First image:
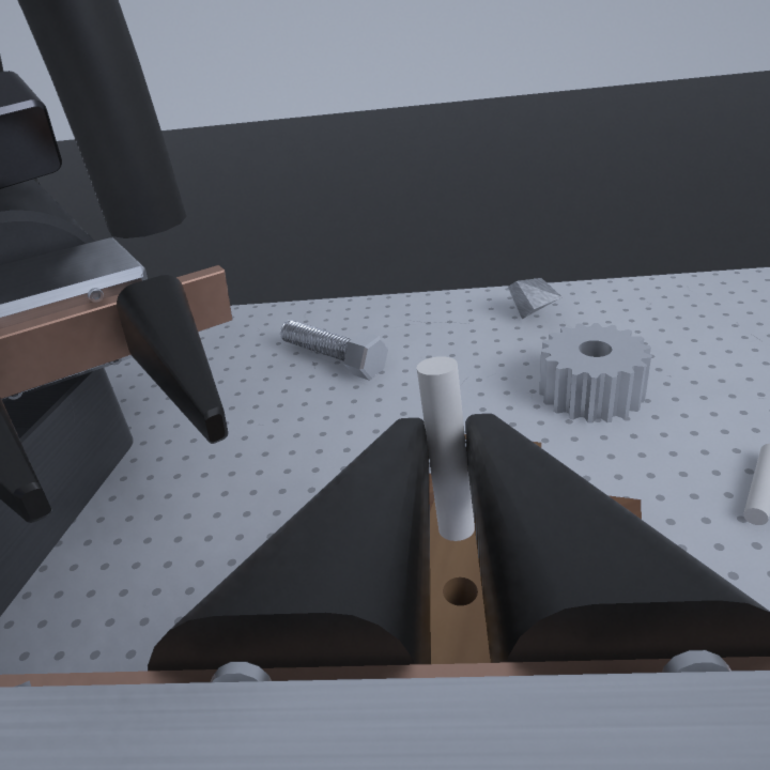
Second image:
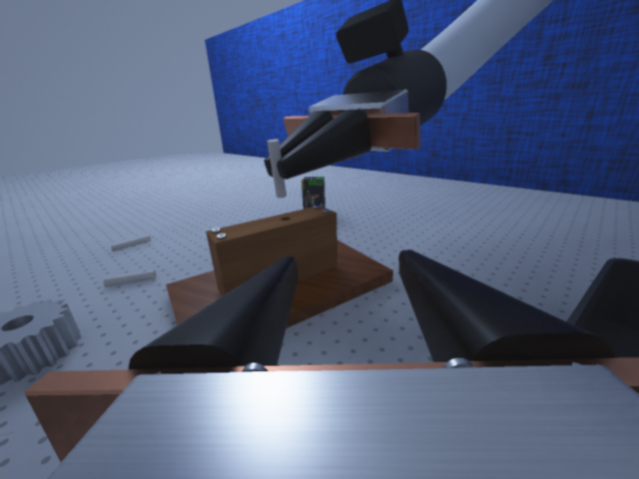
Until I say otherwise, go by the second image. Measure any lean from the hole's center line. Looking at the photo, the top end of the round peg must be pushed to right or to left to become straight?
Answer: right

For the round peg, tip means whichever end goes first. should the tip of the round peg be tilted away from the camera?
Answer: no

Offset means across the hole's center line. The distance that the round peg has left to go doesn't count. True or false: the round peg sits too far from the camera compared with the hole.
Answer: False

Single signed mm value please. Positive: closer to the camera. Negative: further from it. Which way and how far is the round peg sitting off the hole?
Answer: 1.1

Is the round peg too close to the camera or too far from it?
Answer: Too close

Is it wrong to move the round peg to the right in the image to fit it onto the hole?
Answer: No

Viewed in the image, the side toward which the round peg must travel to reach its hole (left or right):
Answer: Right

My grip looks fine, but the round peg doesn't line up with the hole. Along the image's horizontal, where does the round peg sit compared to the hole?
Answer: To the left of it.
